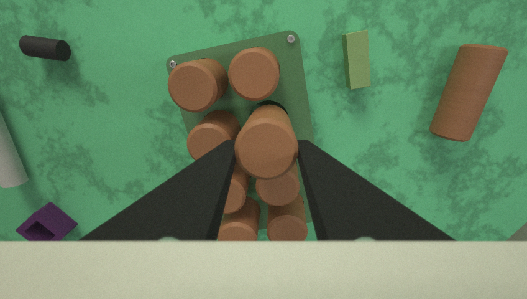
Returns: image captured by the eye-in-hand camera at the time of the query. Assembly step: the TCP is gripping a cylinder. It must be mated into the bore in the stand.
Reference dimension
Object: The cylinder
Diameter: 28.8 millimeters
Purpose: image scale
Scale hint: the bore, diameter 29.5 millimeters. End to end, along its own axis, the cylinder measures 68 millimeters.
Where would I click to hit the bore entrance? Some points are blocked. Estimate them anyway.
(268,120)

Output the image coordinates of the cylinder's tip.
(269,125)

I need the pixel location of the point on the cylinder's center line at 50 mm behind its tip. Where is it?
(267,141)

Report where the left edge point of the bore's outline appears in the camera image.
(248,117)

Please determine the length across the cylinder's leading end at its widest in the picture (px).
36 px

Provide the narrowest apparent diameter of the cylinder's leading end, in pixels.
35 px

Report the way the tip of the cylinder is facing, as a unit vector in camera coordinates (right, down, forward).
[0.03, -0.25, 0.97]

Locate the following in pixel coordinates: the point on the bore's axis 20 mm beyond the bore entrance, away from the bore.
(267,128)

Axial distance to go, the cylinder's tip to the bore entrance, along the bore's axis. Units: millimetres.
Unclear at this size: probably 1 to 21 mm. A closer look would settle it.

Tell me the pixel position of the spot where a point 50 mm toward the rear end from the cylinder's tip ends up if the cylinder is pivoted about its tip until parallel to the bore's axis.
(265,153)

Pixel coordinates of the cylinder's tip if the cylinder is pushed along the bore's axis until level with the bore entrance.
(269,121)

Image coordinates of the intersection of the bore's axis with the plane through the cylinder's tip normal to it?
(268,124)

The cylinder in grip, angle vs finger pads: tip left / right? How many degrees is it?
Right, 2°

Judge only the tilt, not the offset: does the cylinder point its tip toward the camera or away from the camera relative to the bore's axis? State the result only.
Away

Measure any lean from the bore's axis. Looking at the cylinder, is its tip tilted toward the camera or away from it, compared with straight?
away

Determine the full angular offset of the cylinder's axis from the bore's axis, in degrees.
7°
